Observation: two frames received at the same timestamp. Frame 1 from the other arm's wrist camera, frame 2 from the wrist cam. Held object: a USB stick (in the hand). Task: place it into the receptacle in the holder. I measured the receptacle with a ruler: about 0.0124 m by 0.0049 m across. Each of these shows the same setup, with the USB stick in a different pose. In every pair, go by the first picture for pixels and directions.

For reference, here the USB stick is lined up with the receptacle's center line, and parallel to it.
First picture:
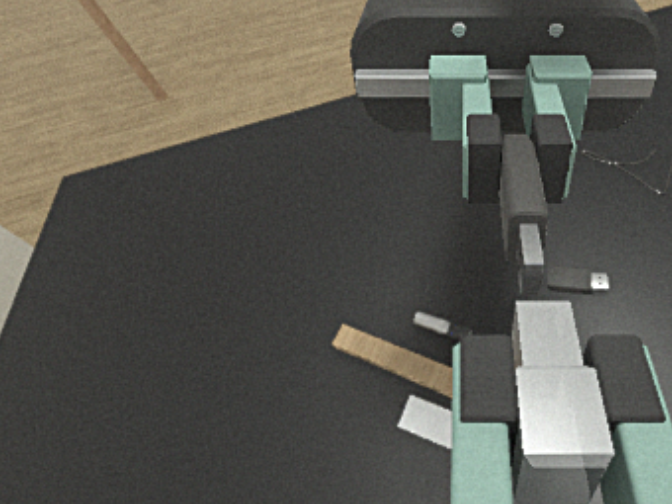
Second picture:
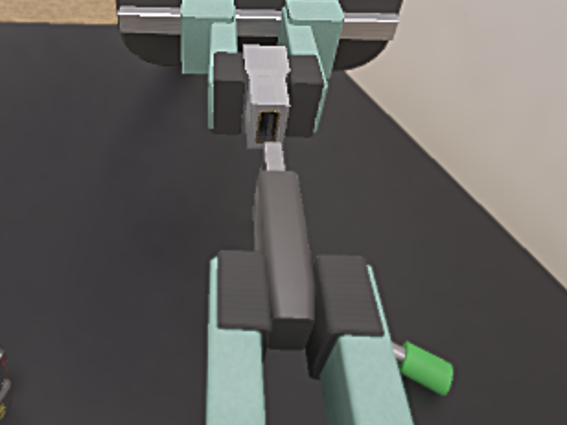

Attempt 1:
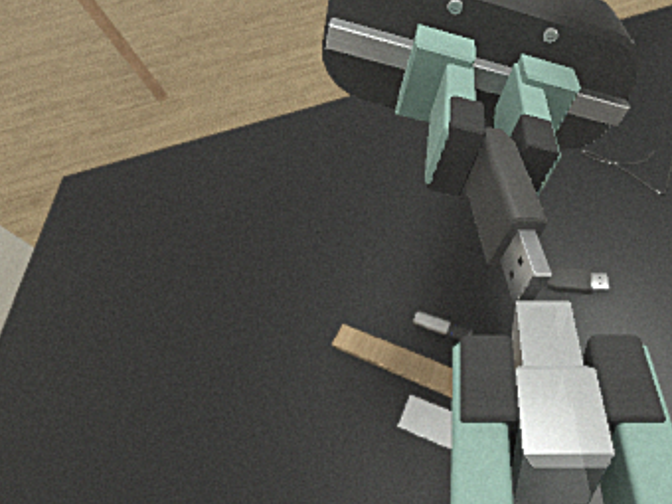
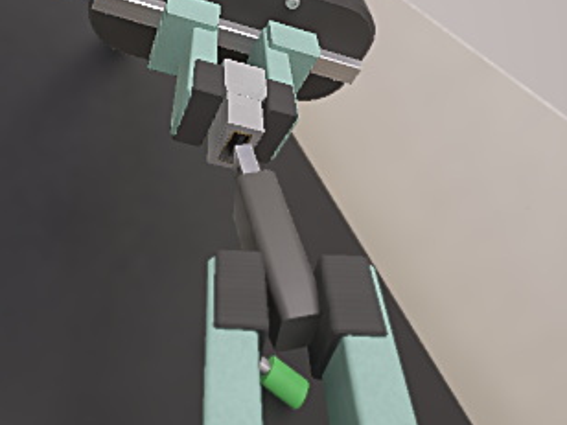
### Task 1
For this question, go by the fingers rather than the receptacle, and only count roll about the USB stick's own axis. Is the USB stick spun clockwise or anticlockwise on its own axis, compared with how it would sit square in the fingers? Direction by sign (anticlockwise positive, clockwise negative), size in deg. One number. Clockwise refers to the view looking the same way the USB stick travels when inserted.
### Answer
0
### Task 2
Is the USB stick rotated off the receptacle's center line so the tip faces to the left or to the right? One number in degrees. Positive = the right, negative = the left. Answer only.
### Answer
+10
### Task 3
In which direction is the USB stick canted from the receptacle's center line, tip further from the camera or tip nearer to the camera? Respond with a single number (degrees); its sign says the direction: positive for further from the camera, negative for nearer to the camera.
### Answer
+7
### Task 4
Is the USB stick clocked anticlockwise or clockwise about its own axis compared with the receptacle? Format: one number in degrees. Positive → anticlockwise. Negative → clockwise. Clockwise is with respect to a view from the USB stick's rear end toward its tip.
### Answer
+17
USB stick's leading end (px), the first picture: (532, 290)
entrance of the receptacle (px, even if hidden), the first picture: (538, 326)
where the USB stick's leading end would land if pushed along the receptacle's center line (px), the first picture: (536, 318)

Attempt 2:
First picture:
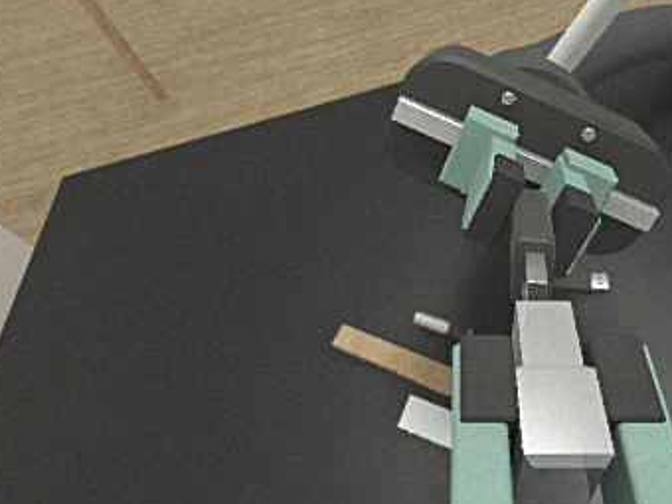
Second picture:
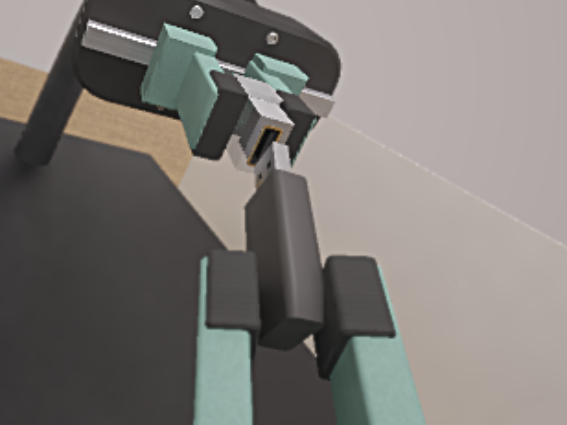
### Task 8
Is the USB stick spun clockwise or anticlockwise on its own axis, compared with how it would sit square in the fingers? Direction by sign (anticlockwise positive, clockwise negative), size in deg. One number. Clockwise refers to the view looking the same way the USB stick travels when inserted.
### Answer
-21
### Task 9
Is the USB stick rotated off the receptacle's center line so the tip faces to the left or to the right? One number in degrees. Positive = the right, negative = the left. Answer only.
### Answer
-2
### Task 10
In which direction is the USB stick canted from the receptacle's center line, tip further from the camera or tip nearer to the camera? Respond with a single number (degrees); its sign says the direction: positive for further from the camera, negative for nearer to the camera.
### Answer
-21
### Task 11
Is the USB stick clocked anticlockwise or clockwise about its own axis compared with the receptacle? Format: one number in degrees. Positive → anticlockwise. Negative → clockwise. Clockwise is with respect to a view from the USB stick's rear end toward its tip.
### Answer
+1
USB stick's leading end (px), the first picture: (535, 305)
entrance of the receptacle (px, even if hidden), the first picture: (538, 326)
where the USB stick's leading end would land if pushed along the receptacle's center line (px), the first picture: (538, 326)

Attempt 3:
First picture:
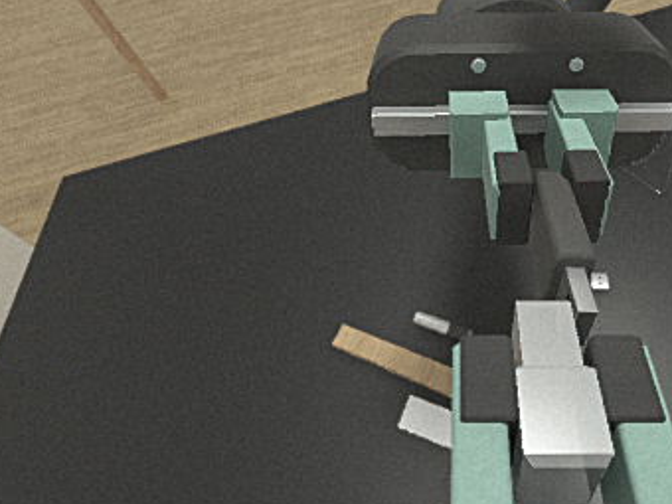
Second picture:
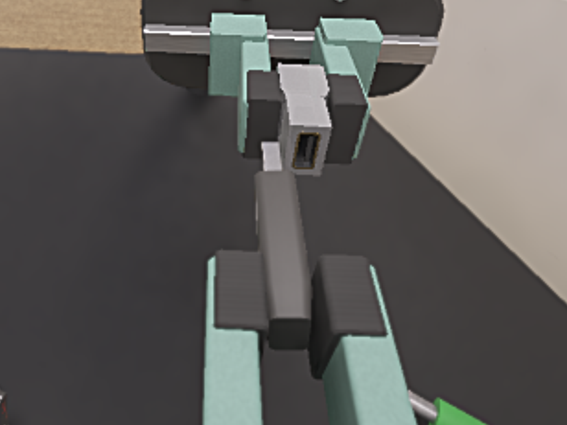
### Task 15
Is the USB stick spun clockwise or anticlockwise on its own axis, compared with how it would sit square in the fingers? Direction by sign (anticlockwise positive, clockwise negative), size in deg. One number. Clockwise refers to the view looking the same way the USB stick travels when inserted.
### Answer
+6
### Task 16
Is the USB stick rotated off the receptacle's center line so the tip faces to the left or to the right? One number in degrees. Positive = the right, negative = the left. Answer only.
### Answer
+3
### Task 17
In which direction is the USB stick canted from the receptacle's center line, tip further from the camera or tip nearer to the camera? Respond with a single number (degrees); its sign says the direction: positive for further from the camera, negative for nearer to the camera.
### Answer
-4
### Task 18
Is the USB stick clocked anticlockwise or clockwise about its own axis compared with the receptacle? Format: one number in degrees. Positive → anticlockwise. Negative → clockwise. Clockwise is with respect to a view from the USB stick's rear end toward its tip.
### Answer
+6
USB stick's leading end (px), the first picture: (581, 329)
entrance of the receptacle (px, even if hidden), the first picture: (538, 326)
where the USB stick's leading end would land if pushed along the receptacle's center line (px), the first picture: (582, 331)

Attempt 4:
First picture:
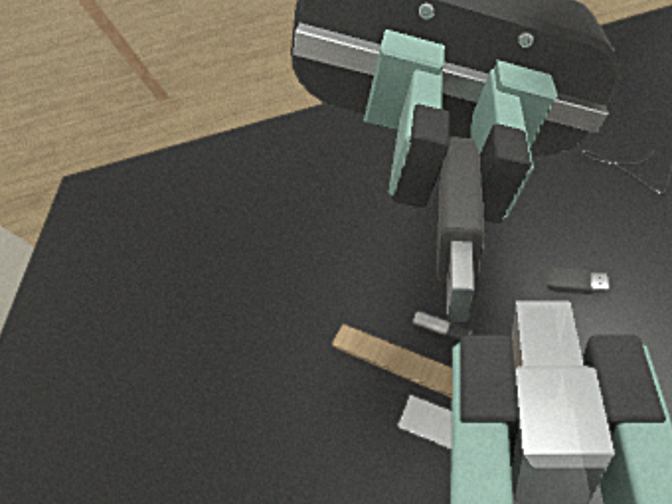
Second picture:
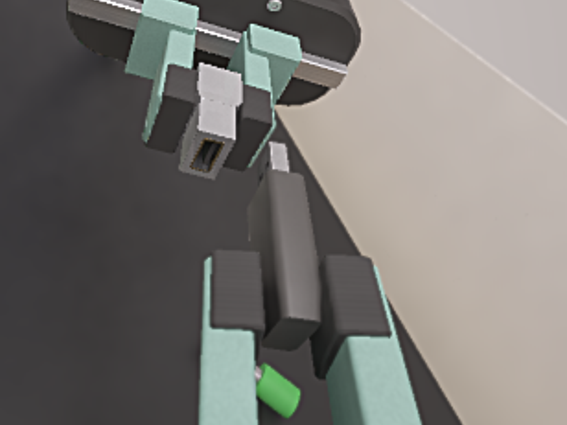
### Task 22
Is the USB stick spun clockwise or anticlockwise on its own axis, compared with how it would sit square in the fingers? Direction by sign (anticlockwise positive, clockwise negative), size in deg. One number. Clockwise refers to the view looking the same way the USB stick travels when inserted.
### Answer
-13
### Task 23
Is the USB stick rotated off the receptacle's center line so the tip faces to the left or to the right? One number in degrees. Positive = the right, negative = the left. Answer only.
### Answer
+1
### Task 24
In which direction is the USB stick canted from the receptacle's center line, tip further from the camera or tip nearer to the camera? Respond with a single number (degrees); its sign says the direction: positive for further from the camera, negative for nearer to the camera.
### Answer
0
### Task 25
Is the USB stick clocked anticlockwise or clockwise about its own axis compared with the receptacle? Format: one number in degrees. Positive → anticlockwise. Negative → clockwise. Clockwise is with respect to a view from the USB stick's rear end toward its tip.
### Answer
+5
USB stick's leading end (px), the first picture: (460, 306)
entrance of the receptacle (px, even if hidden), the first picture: (538, 326)
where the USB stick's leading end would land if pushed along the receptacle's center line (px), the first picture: (460, 308)
